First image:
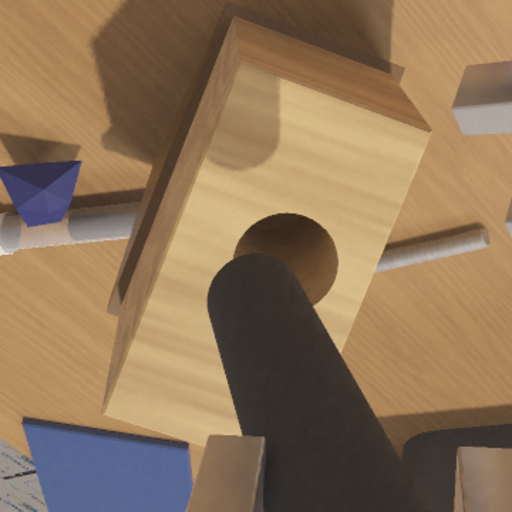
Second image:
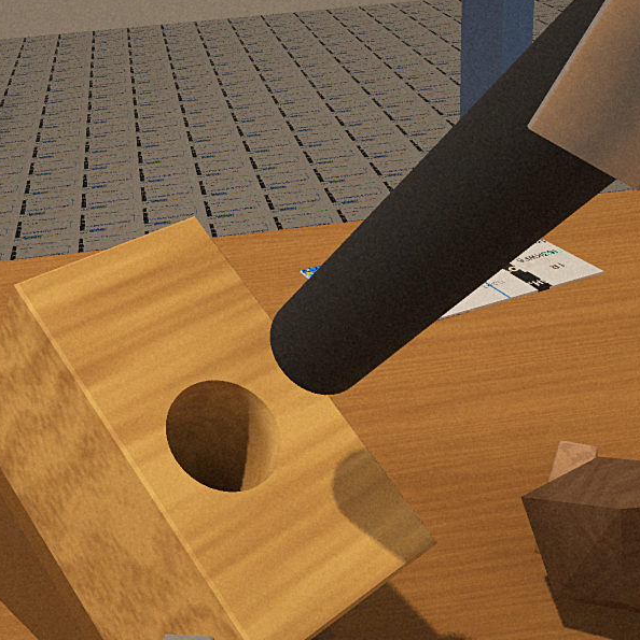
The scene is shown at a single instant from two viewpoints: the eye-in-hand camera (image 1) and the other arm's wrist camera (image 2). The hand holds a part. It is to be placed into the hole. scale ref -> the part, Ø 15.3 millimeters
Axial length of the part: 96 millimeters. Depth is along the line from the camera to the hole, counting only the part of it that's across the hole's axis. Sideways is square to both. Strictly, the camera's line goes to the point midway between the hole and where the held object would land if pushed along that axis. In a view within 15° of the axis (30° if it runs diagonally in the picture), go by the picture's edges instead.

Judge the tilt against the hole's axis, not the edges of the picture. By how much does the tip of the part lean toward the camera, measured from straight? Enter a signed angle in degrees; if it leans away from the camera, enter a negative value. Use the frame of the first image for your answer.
-5°

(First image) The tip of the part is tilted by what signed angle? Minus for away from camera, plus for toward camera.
-5°

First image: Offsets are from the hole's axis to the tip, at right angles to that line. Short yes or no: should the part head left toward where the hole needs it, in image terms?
No

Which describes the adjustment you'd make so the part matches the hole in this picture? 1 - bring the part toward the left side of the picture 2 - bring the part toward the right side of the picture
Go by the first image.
2

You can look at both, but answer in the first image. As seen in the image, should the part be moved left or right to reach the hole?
Right

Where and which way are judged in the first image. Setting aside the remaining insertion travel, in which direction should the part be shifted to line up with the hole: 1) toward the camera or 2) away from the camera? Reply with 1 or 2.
2

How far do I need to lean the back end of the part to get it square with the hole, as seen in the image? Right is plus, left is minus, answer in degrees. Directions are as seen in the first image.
-6°

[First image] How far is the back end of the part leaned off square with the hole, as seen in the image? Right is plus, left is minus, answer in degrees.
6°
